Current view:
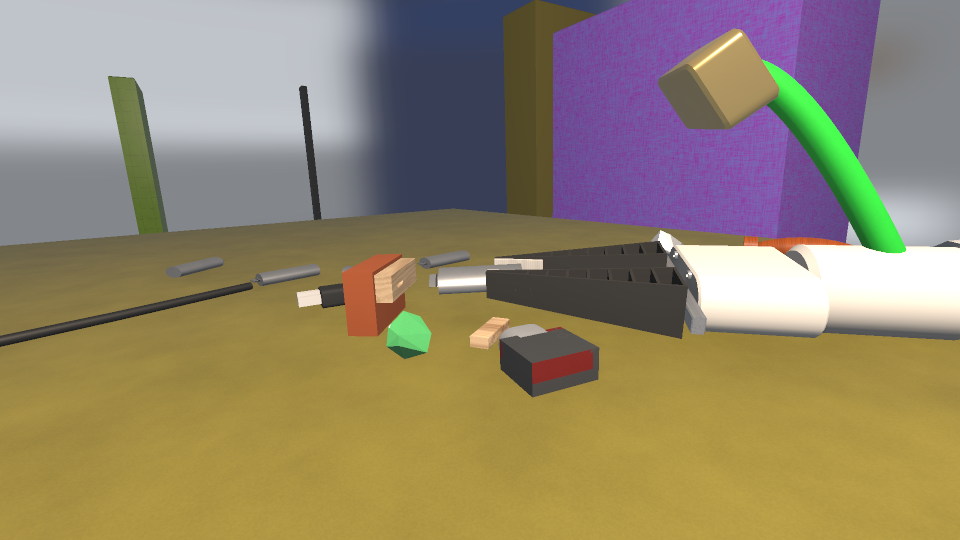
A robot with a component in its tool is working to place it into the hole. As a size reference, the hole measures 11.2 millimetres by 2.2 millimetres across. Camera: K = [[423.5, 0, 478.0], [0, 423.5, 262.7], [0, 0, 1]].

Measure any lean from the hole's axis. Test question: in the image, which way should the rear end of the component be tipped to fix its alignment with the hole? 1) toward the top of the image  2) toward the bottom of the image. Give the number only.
2
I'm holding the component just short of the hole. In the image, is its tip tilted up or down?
Down
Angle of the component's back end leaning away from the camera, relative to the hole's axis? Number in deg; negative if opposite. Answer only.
7
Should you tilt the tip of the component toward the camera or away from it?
away
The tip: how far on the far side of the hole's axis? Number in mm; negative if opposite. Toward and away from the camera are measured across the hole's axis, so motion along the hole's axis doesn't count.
8
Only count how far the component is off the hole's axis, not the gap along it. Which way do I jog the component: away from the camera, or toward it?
toward
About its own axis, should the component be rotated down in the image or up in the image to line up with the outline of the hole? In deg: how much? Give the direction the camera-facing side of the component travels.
Hard to tell from this view: probably between 59° up and 31° up. A closer look or another angle would help.
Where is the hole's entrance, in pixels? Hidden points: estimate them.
(400, 284)
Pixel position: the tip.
(429, 281)
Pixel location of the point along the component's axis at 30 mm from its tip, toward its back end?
(478, 278)
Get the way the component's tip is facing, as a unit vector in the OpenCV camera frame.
[-1.00, 0.05, 0.00]
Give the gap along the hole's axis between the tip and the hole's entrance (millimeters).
16 mm
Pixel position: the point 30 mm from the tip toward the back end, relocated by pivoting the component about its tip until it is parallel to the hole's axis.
(478, 281)
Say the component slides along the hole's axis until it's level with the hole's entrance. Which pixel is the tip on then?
(404, 281)
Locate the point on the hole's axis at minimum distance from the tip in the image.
(426, 284)
